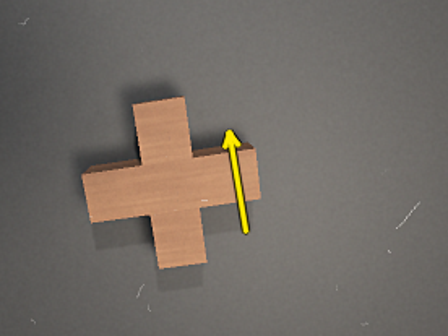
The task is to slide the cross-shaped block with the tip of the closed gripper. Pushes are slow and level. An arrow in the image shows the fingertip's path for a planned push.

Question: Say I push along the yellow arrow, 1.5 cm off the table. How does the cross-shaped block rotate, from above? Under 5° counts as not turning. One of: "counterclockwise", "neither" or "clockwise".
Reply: counterclockwise
